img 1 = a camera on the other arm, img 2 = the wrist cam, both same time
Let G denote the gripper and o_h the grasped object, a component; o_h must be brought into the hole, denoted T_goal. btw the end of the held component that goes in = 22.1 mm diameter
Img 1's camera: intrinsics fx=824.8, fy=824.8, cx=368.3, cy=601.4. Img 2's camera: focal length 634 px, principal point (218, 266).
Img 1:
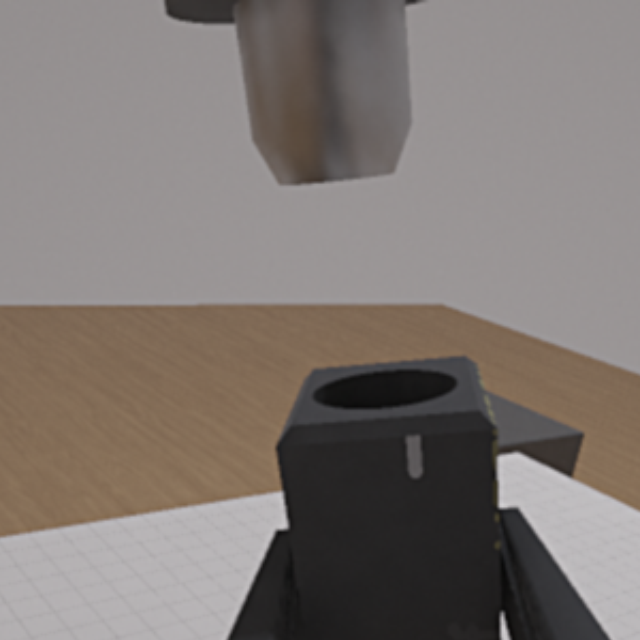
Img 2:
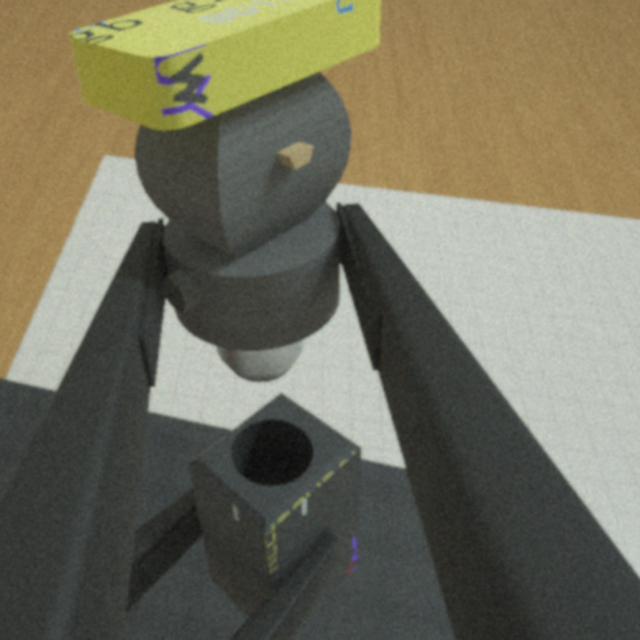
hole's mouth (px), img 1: (384, 388)
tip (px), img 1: (337, 179)
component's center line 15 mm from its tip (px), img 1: (324, 52)
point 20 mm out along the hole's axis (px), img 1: (372, 248)
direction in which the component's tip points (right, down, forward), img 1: [0.10, 0.87, 0.48]
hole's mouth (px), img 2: (271, 451)
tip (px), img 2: (261, 359)
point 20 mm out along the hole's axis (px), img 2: (267, 399)
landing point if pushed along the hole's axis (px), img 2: (267, 436)
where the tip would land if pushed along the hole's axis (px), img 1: (358, 385)

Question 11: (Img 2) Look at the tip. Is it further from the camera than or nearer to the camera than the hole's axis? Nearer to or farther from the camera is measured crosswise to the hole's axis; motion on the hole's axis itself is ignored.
further

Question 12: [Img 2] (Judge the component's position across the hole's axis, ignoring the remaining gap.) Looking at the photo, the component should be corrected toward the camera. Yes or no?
Yes

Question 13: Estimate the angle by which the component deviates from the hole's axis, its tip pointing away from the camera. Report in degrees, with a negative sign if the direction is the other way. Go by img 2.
0

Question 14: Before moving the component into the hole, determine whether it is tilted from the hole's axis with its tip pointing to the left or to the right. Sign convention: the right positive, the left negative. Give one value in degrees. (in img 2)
0
